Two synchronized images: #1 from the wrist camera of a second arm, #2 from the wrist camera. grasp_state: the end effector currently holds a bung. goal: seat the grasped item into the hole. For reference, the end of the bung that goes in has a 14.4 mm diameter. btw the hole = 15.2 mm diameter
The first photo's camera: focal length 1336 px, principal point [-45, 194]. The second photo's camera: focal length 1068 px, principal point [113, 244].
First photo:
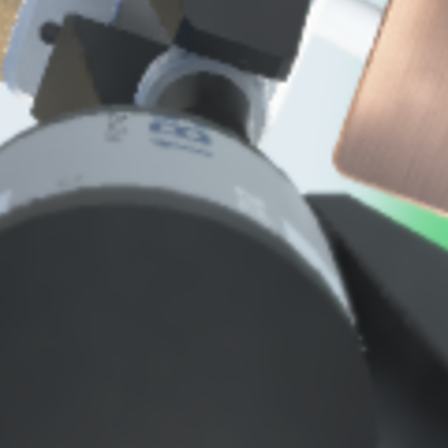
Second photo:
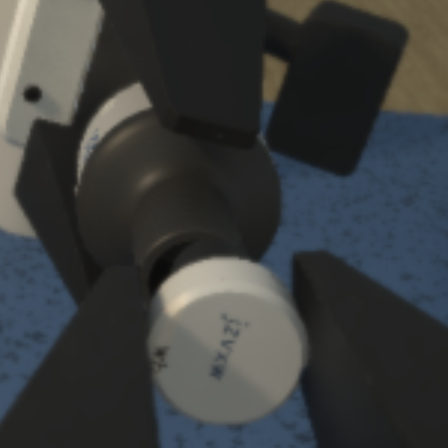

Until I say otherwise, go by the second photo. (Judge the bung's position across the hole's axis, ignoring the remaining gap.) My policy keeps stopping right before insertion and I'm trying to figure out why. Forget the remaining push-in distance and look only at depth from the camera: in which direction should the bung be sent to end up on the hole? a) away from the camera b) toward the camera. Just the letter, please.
a
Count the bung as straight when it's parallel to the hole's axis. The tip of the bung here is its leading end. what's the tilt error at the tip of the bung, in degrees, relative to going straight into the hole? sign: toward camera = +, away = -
-3°
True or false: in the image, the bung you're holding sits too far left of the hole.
False
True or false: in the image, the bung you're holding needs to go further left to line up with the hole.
True
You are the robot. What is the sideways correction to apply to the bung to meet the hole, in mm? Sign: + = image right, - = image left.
-3.0 mm
